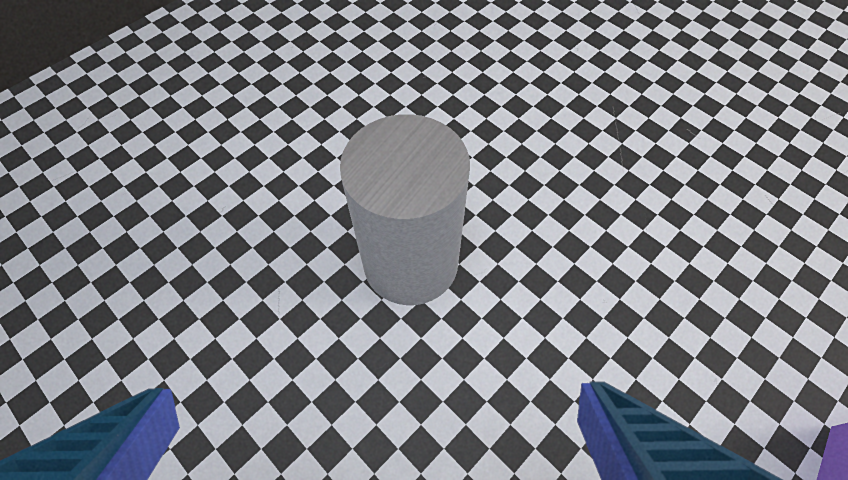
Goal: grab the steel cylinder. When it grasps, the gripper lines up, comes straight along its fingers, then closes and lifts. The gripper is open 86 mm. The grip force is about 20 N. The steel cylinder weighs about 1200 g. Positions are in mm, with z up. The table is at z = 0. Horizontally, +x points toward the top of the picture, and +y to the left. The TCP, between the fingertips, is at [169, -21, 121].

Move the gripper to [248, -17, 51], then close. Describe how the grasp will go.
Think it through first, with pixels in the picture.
Open fingertips: [284, 242] and [494, 239]
Their height above the table: 51 mm
Way in: clear.
The fingers overlap it by 15 mm from their tips.
They meet a corner or a slope.
That's too steep for friction to hold.
Answer: It slips out as the fingers close.
